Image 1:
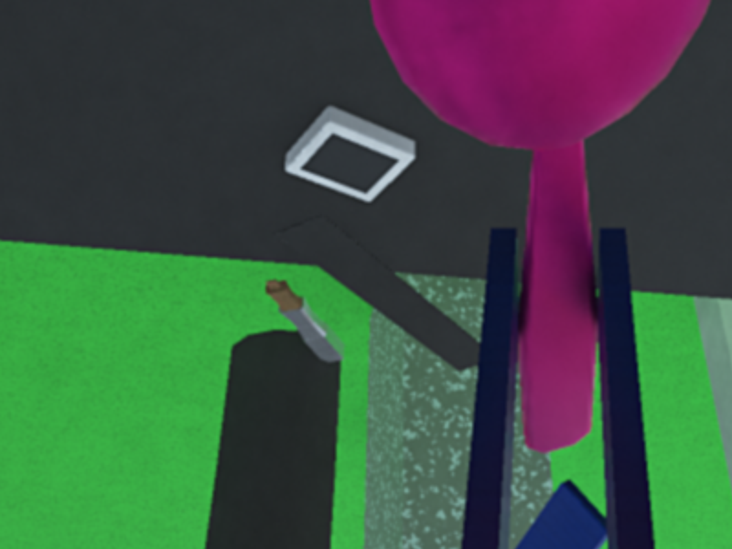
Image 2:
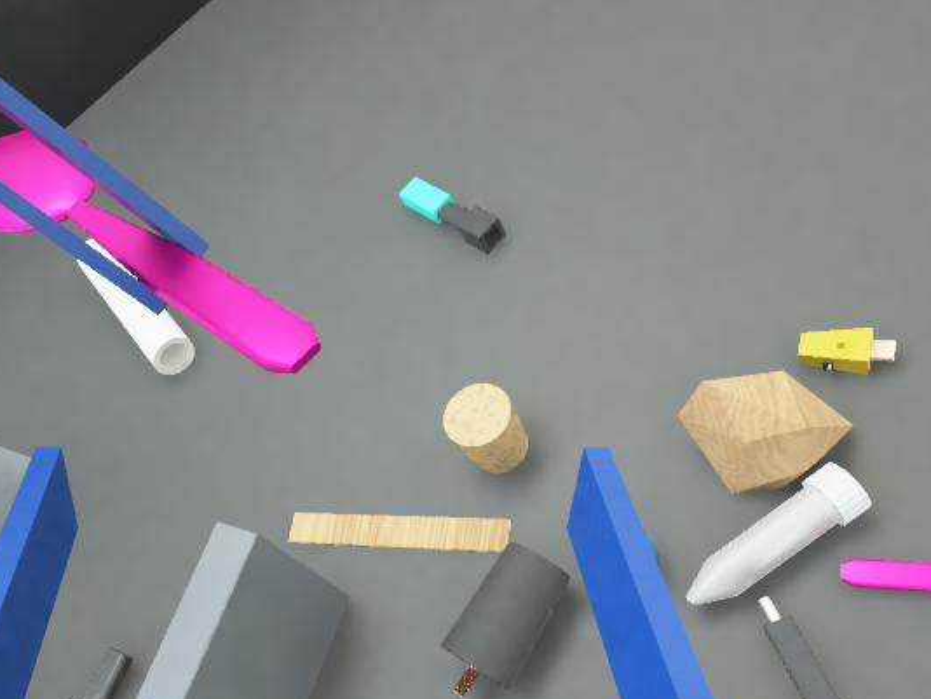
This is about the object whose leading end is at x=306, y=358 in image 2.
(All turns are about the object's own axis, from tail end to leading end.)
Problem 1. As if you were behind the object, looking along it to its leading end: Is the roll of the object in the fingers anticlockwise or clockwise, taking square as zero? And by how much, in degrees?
16.9° anticlockwise

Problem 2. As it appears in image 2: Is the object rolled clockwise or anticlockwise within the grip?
Clockwise

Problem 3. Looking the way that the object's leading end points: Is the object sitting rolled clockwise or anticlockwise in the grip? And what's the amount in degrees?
16.9° anticlockwise

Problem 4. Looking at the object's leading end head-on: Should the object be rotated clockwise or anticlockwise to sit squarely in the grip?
Anticlockwise

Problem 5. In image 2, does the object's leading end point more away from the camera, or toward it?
Toward
